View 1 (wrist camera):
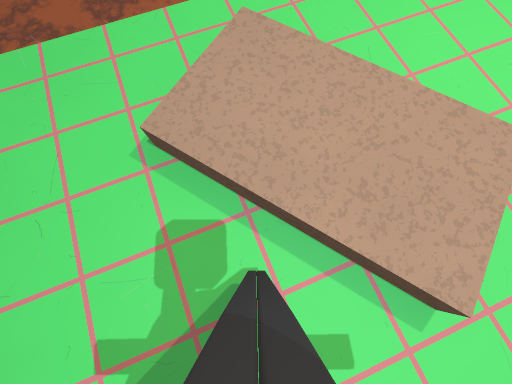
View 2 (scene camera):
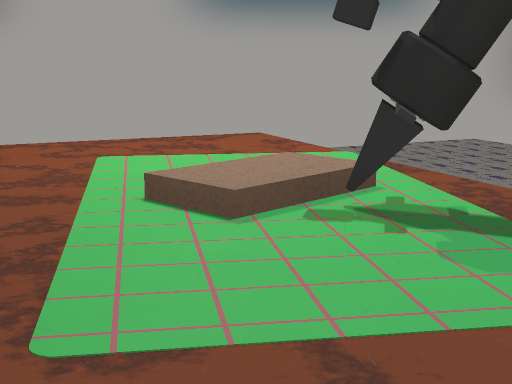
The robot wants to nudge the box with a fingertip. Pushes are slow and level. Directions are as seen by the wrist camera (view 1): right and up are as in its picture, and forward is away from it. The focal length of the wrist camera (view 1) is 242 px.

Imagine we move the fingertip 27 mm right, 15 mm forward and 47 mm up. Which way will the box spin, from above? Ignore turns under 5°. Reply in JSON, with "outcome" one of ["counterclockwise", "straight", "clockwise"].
{"outcome": "straight"}

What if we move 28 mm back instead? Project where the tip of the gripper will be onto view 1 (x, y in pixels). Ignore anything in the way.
(256, 301)

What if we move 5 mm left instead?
(246, 275)
